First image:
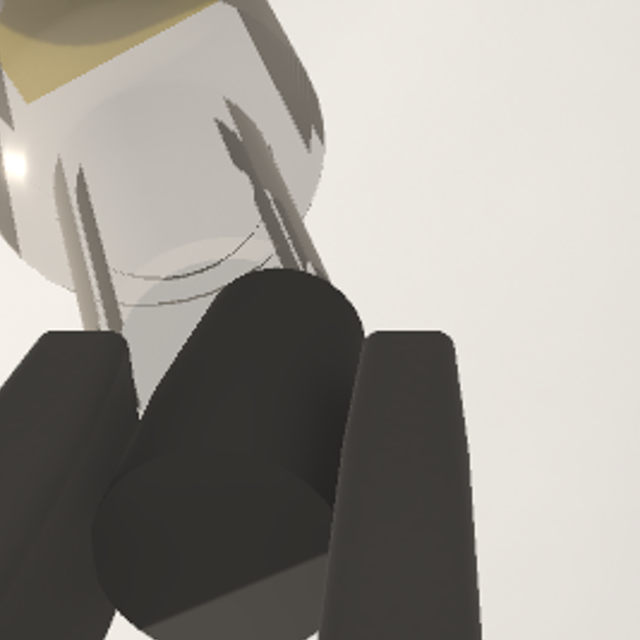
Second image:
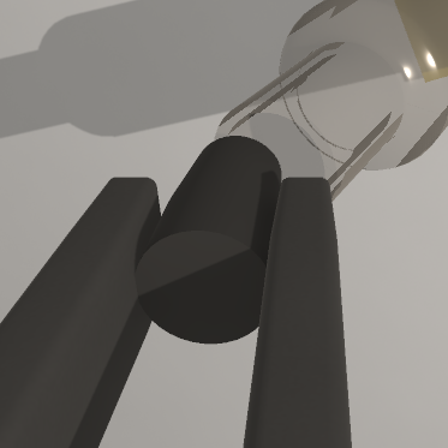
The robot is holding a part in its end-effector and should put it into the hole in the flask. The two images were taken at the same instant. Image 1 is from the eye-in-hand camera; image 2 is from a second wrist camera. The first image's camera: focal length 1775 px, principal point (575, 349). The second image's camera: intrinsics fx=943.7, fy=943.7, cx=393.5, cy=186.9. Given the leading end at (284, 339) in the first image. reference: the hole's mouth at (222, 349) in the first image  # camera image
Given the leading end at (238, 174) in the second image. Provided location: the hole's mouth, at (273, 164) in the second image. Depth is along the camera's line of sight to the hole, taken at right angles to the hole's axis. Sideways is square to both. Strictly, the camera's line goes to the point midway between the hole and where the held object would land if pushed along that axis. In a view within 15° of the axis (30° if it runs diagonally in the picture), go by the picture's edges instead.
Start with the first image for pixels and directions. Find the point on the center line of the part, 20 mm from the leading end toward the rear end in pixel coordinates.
(252, 451)

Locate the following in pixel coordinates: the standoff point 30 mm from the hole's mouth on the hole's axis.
(285, 531)

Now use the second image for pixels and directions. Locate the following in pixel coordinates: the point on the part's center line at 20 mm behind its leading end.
(221, 232)

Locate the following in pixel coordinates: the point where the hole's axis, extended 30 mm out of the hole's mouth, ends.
(188, 240)

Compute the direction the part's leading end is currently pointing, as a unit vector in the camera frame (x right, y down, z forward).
[0.00, -0.49, 0.87]

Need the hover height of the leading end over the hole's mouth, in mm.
2.8

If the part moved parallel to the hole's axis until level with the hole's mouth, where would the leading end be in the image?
(246, 168)

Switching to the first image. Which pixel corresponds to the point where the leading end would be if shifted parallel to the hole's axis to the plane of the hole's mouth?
(279, 325)

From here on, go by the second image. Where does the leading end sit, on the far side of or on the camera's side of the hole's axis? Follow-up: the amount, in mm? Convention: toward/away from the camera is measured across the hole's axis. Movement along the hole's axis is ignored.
5.2 mm to the far side

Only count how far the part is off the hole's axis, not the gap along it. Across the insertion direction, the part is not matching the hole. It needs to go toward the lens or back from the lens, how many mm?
Toward the lens, 5.2 mm.

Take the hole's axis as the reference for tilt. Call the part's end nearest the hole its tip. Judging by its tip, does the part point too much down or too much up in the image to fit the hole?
up

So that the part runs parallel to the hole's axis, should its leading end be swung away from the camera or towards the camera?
Towards

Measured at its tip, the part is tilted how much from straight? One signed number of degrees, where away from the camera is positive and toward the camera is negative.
+12°
